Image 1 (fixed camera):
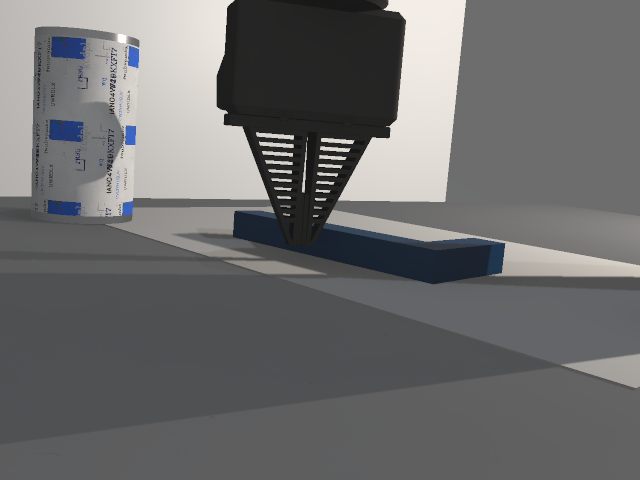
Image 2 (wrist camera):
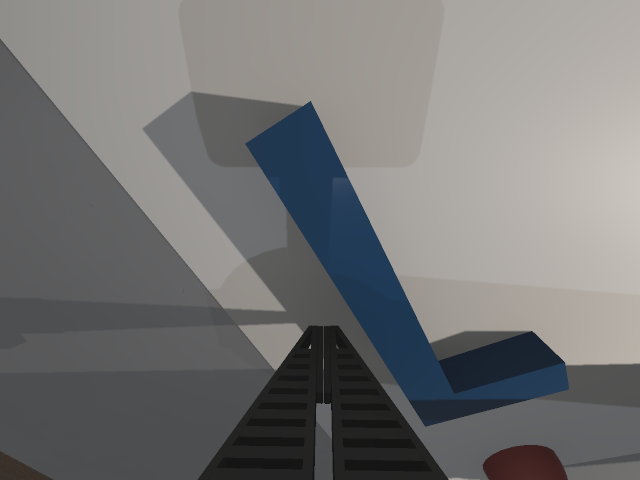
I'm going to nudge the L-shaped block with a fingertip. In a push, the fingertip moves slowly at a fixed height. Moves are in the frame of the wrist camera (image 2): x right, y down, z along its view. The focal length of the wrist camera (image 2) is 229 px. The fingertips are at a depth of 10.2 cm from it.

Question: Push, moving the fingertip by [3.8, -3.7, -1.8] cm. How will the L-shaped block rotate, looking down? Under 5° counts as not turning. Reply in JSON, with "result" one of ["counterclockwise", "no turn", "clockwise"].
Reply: {"result": "clockwise"}

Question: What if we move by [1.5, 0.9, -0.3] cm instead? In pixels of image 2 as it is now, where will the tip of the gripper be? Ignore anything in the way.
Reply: [359, 355]

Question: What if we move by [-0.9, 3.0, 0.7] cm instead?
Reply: [305, 388]
